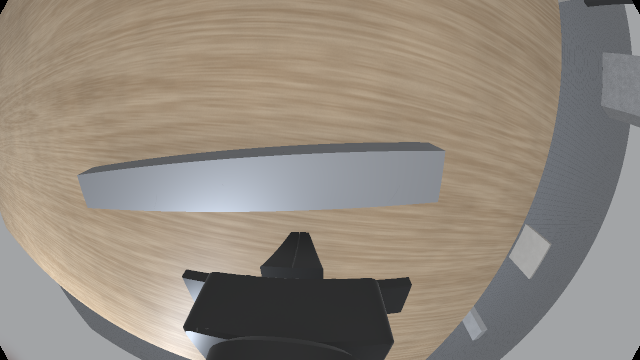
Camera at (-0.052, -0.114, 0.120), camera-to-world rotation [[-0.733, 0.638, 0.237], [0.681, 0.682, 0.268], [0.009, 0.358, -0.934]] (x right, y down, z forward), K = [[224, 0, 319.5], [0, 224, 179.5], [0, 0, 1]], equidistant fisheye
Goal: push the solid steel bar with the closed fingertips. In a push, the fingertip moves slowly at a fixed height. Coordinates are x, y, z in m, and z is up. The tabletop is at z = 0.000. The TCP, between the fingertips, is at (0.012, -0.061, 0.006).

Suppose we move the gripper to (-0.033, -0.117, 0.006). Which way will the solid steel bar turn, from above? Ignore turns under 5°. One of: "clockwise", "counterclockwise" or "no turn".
counterclockwise

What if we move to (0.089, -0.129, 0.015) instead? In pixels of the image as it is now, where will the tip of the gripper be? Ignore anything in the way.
(159, 238)
